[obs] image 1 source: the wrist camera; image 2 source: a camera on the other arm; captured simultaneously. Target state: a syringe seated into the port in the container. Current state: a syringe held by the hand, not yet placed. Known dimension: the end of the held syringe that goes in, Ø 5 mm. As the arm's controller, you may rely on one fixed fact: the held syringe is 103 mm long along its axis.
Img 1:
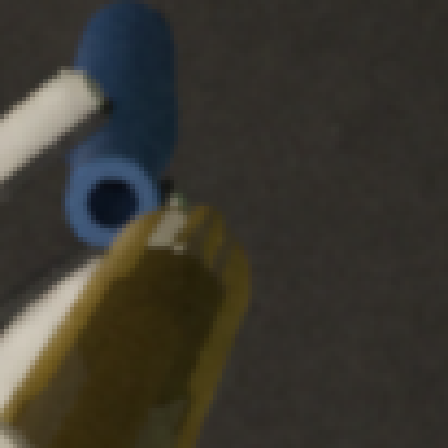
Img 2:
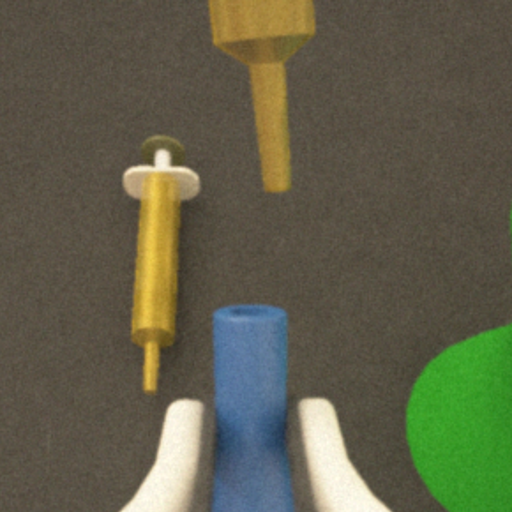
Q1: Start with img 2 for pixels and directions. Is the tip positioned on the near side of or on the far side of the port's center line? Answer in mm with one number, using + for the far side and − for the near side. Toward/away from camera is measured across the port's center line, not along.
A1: 9.6
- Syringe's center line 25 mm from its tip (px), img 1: [168, 296]
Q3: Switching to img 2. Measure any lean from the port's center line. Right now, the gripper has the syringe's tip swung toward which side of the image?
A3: Right
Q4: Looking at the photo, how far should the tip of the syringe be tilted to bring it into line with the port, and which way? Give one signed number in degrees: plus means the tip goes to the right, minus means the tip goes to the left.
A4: -6°
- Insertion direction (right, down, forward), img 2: [0.00, 0.95, 0.32]
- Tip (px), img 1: [205, 224]
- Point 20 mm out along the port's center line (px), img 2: [248, 166]
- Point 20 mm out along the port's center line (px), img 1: [107, 254]
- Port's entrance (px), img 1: [112, 203]
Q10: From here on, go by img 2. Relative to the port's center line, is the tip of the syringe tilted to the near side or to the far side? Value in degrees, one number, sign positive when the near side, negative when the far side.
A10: -7
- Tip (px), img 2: [278, 189]
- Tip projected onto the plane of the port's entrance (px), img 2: [277, 300]
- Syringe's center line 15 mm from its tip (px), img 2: [268, 80]
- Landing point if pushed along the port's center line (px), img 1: [202, 183]
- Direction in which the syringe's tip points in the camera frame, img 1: [0.22, -0.42, 0.88]
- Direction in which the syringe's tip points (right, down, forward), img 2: [0.10, 0.90, 0.43]
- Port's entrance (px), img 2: [250, 311]
